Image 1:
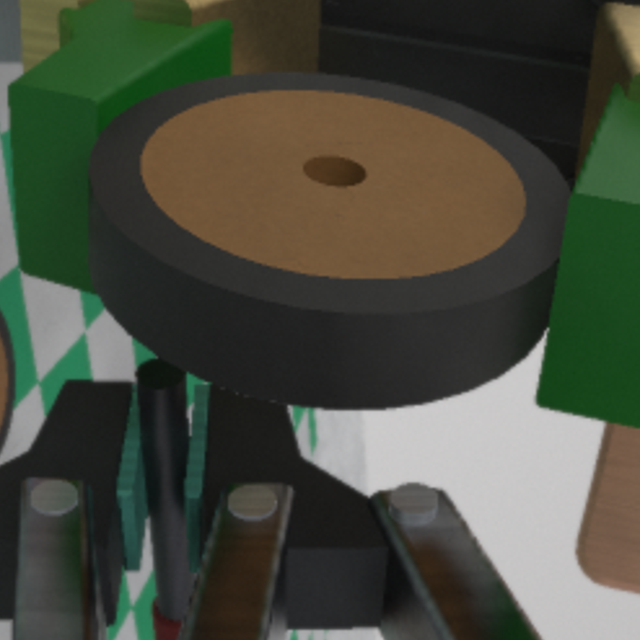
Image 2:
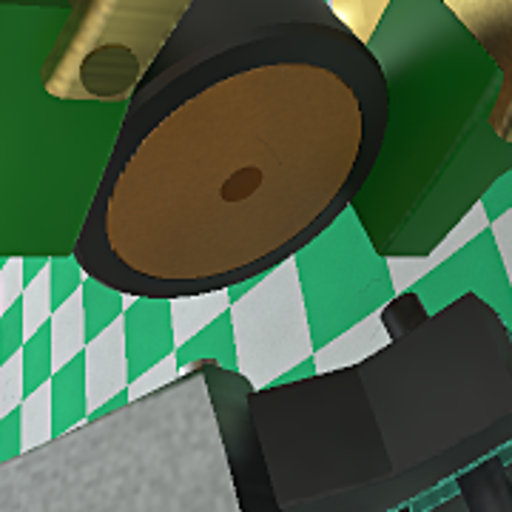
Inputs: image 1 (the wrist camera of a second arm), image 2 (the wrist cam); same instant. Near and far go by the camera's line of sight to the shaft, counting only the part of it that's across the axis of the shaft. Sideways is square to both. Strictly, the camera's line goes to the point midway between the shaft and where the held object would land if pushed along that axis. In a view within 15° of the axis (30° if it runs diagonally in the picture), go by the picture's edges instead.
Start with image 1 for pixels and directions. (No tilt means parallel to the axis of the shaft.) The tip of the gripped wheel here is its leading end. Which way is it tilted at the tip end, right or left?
left

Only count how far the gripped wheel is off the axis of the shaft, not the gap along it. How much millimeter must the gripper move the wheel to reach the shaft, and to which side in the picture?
15.4 mm to the left

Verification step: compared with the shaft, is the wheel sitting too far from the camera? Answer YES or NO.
NO

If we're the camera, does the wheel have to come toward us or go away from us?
away from us

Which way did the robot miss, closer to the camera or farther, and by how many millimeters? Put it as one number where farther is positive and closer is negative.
-4.6 mm
